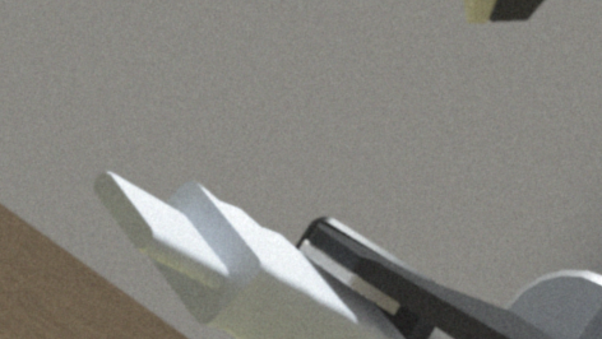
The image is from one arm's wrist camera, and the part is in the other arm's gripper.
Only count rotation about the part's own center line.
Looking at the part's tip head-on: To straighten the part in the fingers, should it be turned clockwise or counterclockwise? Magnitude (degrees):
12.2° counterclockwise

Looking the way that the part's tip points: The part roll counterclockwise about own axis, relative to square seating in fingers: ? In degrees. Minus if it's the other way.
12.2

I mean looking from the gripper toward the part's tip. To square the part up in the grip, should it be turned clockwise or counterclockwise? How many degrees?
12.2° clockwise

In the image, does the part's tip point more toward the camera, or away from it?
Toward

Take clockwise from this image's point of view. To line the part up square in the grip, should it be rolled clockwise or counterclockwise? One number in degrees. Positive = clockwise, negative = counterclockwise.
-12.2
